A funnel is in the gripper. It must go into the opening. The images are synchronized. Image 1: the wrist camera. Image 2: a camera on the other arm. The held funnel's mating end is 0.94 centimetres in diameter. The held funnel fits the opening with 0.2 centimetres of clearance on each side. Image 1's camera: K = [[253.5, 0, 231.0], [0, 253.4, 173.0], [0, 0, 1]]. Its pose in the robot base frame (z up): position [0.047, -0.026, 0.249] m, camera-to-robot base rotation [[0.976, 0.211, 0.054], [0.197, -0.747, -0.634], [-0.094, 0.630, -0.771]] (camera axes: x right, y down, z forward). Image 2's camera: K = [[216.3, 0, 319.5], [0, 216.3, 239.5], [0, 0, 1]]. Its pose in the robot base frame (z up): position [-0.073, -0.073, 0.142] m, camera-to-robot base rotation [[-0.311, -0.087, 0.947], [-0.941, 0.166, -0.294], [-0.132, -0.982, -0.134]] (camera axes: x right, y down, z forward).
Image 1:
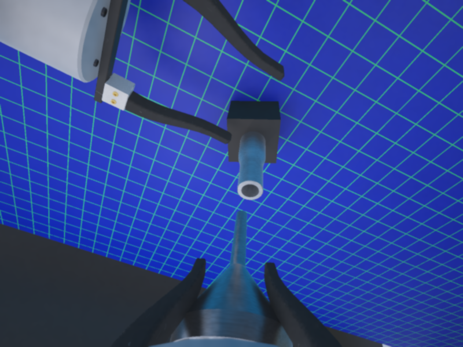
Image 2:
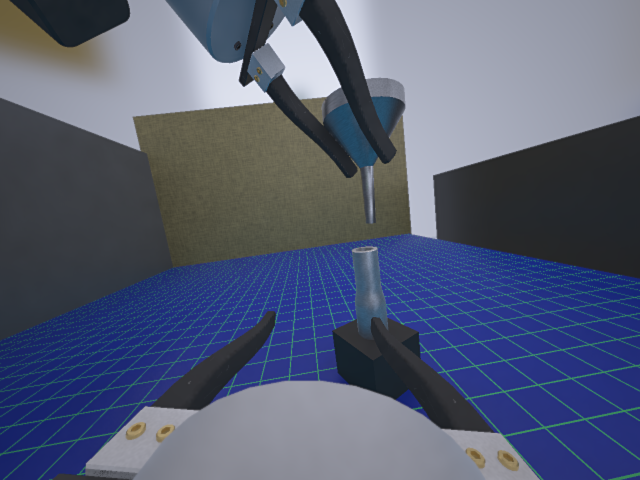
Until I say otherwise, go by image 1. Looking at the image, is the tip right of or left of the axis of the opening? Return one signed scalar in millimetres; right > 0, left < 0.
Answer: -4.9
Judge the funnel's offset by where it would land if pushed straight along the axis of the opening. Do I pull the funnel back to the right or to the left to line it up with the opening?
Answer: right
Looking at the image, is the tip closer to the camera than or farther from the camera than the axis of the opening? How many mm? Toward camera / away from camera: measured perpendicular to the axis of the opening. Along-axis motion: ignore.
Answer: farther, 4.6 mm
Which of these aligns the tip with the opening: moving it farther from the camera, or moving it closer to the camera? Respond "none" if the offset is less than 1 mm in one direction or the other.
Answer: closer
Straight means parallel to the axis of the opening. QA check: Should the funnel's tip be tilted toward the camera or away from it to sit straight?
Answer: The tip should be tilted 2° away from the camera.
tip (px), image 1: [241, 214]
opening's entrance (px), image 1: [250, 190]
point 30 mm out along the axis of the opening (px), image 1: [248, 221]
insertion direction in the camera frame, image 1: [0.09, -0.63, 0.77]
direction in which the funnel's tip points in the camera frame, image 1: [0.09, -0.65, 0.75]
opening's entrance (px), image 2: [364, 249]
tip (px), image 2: [370, 223]
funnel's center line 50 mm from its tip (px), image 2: [365, 154]
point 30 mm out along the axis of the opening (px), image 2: [360, 210]
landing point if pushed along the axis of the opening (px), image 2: [373, 248]
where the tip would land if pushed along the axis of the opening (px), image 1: [243, 194]
